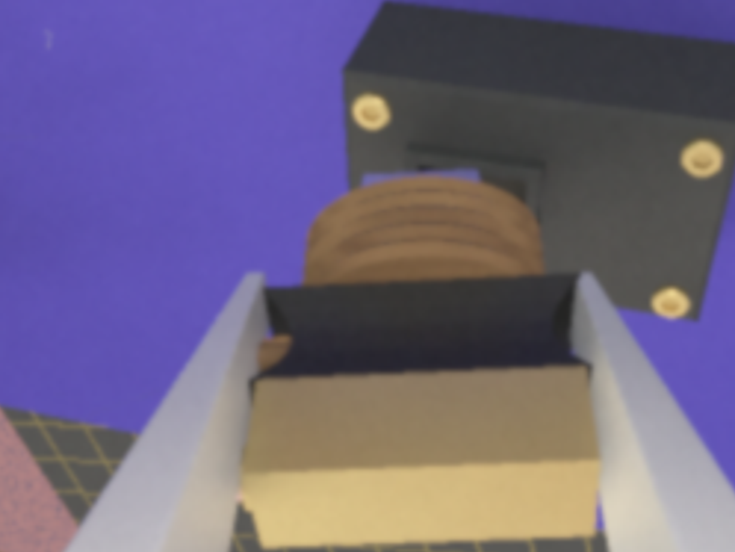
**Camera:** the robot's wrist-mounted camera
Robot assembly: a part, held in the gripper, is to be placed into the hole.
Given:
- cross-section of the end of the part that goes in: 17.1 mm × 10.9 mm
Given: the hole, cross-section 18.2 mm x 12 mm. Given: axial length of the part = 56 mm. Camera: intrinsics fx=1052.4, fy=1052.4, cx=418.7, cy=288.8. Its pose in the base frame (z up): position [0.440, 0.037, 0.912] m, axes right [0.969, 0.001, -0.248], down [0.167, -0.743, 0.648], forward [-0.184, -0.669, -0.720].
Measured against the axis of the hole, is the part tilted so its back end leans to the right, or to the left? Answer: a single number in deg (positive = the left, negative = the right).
-14
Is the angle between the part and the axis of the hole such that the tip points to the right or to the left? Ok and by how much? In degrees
left, 14°
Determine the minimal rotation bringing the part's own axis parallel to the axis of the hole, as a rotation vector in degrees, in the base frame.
[0, -14, 0]
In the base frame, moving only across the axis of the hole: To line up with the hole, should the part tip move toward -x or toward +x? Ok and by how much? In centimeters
+x, 0.49 cm
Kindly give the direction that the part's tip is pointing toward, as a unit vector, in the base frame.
[-0.25, 0.01, -0.97]
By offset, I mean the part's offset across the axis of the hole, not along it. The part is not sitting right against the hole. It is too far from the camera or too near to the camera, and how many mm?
Too near to the camera, by 7.6 mm.
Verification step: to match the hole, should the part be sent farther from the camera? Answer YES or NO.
YES
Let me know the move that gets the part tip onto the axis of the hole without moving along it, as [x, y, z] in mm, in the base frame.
[4.9, -9.3, 0.0]
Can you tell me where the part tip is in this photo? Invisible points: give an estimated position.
(422, 199)
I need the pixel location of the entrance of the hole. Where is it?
(470, 202)
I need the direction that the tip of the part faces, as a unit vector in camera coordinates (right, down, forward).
[0.00, -0.67, 0.74]
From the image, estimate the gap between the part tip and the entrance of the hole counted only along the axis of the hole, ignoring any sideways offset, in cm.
1.31 cm
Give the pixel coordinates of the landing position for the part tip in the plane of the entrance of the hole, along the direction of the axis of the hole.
(442, 151)
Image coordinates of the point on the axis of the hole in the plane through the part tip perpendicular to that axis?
(452, 252)
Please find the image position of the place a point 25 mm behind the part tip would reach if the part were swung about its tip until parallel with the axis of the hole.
(377, 309)
